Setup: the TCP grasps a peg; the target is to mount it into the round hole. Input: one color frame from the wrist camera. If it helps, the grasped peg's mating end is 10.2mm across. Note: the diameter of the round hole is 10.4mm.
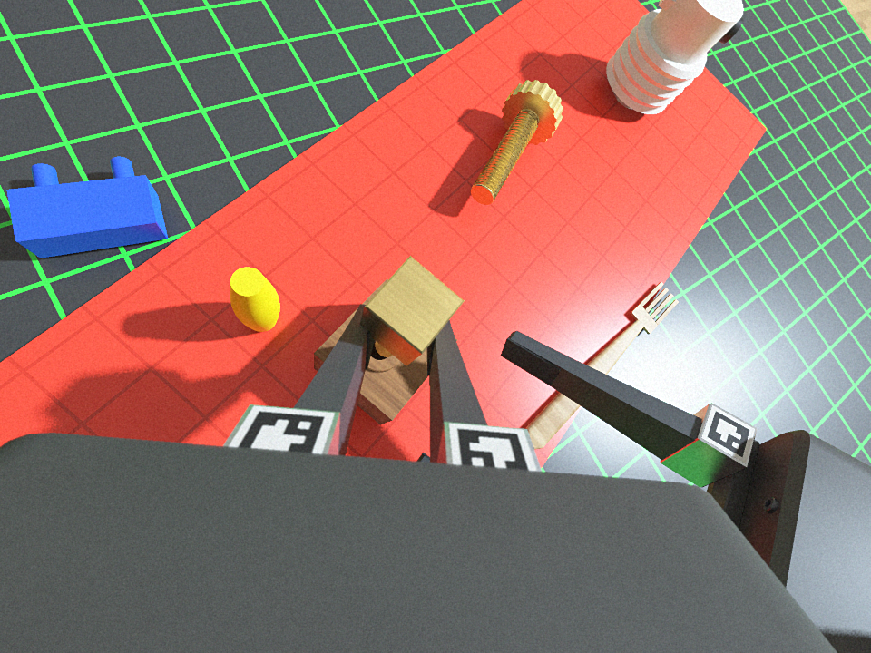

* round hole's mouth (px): (379, 348)
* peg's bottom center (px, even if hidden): (386, 345)
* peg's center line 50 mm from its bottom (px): (405, 319)
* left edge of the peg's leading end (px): (377, 345)
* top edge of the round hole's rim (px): (380, 337)
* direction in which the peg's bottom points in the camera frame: [-0.24, 0.20, 0.95]
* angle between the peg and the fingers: 38.1°
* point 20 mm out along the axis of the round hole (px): (386, 337)
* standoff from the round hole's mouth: 10 mm
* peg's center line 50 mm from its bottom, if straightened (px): (412, 310)
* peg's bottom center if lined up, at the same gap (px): (383, 343)
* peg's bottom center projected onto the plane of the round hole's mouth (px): (383, 351)
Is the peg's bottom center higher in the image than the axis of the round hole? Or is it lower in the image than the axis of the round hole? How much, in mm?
lower, 1 mm
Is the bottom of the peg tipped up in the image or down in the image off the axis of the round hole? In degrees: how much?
up, 3.6°
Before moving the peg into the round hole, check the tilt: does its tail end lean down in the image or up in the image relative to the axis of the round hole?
down
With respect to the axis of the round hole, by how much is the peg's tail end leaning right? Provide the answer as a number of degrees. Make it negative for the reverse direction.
-2.4
